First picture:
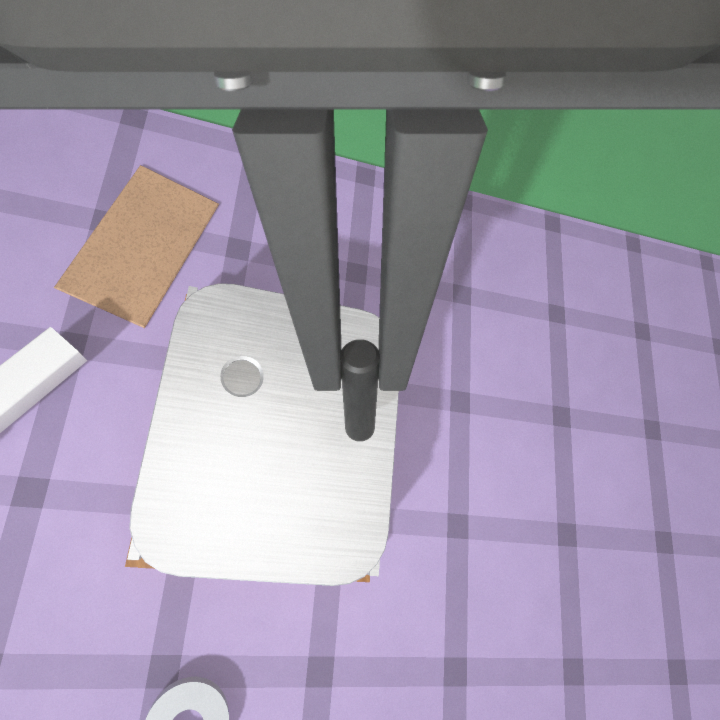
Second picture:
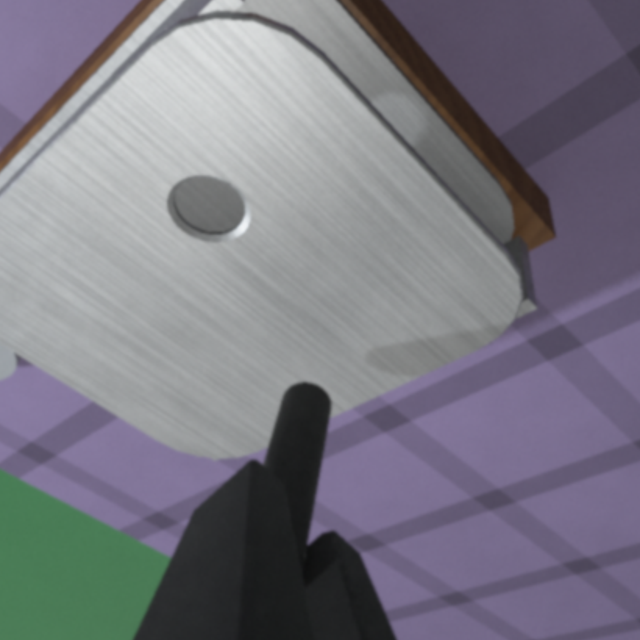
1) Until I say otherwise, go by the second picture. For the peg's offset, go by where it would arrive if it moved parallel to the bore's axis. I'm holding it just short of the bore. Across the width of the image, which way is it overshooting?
To the right.
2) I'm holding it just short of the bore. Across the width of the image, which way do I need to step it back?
To the left.
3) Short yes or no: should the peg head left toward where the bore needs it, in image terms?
Yes
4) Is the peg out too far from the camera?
Yes
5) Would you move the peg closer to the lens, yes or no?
Yes
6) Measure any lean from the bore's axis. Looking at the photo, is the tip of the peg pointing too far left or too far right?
It's pointing too far right.
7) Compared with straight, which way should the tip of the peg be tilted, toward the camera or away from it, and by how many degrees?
Toward the camera, 20°
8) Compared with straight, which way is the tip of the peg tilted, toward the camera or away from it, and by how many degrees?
Away from the camera, 20°
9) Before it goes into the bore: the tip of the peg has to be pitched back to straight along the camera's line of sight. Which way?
Toward the lens
